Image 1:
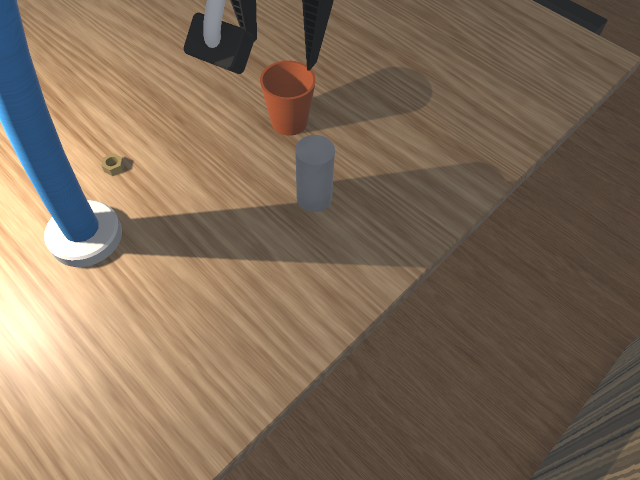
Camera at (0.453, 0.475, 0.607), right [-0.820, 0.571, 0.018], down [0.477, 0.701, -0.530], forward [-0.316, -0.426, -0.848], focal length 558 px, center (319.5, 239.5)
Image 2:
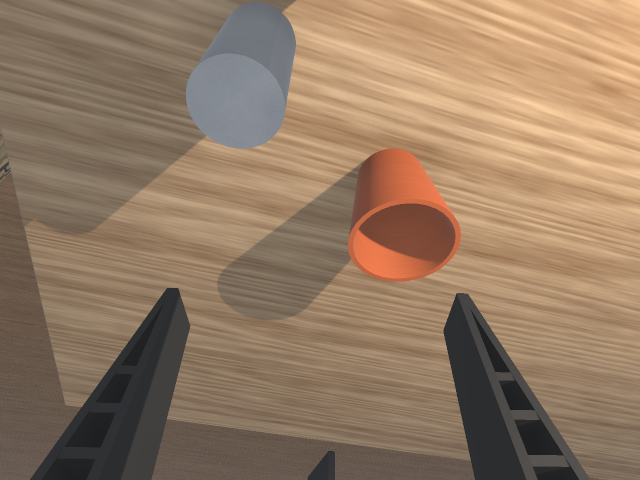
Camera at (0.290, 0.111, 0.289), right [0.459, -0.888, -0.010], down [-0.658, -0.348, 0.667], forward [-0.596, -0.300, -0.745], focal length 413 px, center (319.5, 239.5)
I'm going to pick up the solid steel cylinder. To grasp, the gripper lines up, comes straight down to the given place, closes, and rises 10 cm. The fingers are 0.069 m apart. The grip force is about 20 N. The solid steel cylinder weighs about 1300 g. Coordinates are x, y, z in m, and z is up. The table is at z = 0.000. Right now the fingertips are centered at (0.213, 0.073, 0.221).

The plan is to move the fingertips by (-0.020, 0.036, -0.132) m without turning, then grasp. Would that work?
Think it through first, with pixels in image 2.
Open fingertips: (170, 99) and (307, 102)
Their height above the table: 0.088 m
Way in: clear.
The fingers overlap it by 0.009 m from their tips.
Width at the pads: 0.047 m
Once gripped, the pads press on it head-on.
Weight: about 1300 g
Center of mass: (249, 68), 0.002 m horizontally from the middle of where it's gripped
The pads can hold that.
Answer: Yes

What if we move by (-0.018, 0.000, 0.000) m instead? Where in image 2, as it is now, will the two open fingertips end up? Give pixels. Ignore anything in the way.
(168, 343) and (408, 347)

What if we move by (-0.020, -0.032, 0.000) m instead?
(268, 375) and (489, 379)
